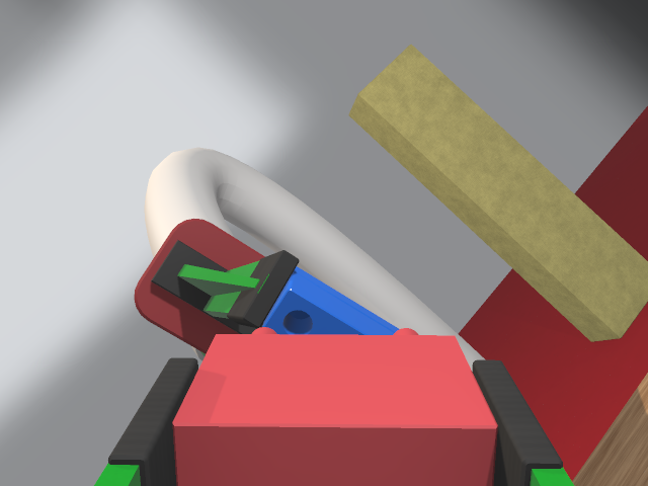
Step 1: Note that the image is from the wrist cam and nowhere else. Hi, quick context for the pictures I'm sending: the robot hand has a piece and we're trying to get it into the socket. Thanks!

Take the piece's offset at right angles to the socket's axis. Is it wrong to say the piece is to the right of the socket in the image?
Yes

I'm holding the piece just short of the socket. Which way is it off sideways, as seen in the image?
Left.

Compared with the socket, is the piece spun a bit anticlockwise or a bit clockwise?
anticlockwise

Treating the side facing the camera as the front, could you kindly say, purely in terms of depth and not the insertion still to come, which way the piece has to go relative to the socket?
Toward the back

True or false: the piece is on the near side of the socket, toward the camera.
True
